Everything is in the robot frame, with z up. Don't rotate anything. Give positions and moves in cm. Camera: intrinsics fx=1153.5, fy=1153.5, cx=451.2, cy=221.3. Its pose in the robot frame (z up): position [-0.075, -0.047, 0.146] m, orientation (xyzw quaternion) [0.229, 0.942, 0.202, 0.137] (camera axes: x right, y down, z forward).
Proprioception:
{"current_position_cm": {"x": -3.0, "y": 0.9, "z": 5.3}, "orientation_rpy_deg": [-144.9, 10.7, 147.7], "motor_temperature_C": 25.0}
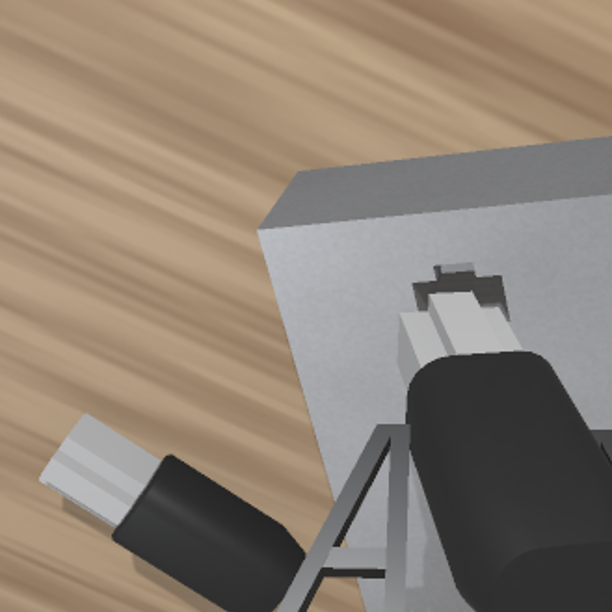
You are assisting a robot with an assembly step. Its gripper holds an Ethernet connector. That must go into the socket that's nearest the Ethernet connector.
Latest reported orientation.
[-144.9, 10.7, 147.7]

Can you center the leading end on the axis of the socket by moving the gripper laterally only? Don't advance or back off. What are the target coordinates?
{"x": -2.7, "y": 1.3, "z": 5.3}
